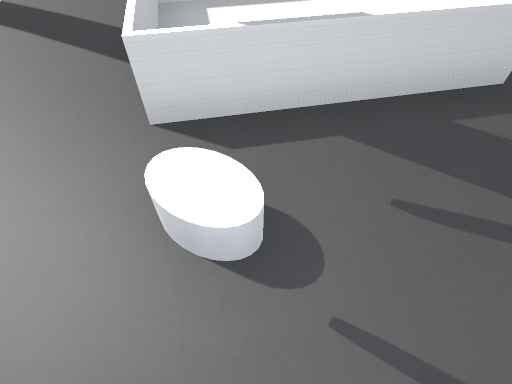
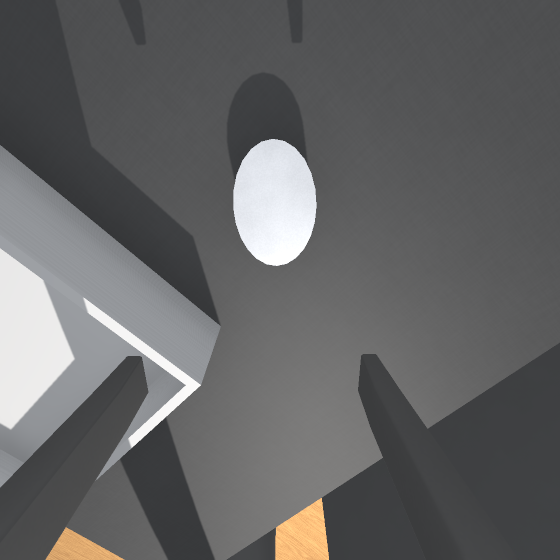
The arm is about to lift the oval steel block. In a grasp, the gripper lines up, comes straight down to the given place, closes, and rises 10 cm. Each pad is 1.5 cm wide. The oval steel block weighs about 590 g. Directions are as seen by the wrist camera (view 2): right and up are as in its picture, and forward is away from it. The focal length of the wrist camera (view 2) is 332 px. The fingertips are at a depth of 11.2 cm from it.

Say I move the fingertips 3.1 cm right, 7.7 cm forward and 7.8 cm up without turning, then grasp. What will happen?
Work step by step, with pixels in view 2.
Open fingertips: [255, 198] and [381, 197]
Their height above the table: 2.1 cm
Way in: a finger hits the oval steel block at [244, 214].
Answer: A finger hits the oval steel block on the way in.

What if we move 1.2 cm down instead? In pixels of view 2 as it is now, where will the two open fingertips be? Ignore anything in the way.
[145, 411] and [359, 409]

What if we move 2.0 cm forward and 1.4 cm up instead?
[166, 324] and [347, 323]

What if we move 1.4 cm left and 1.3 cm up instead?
[105, 337] and [319, 335]

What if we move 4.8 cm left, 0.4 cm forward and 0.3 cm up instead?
[12, 364] and [218, 362]
